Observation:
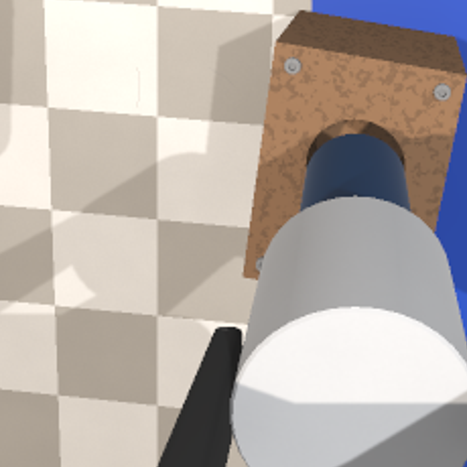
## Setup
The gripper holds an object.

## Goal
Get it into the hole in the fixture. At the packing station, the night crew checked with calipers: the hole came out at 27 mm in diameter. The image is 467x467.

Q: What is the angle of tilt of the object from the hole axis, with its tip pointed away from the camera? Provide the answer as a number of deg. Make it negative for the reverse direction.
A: -1

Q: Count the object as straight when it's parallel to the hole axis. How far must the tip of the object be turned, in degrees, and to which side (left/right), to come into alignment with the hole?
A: 4 degrees, right

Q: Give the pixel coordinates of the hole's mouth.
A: (355, 166)

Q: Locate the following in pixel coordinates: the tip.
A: (355, 180)

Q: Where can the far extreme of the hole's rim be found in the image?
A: (348, 211)

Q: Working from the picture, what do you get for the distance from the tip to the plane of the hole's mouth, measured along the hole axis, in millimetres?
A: 10.6

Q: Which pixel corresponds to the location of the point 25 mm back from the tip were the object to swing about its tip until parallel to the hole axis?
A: (347, 228)

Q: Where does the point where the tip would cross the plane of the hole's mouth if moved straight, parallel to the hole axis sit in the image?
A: (357, 163)
